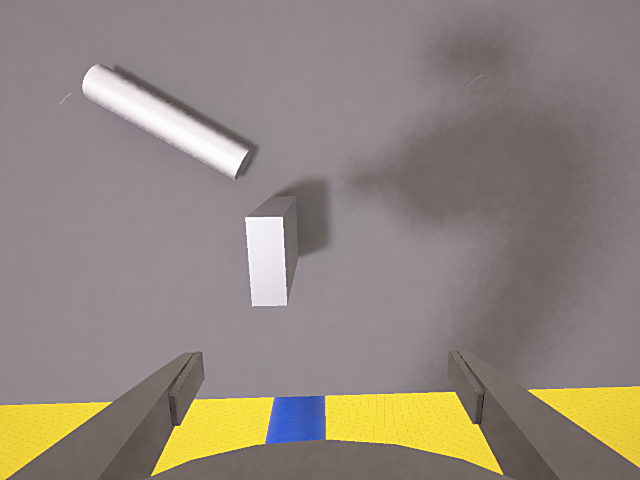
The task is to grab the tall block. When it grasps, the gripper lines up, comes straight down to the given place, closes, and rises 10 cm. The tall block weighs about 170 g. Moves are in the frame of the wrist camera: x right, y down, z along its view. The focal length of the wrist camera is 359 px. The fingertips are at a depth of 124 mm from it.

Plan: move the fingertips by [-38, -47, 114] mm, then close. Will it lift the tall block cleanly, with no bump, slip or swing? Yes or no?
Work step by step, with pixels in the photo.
Open fingertips: [202, 233] and [328, 232]
Their height above the table: 120 mm
Way in: clear.
Between the pads: nothing. They close 3 mm short of it.
Answer: No

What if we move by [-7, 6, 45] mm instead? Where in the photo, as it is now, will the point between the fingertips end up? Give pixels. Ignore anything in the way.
[308, 342]

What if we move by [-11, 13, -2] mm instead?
[293, 404]

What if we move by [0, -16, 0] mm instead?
[325, 317]
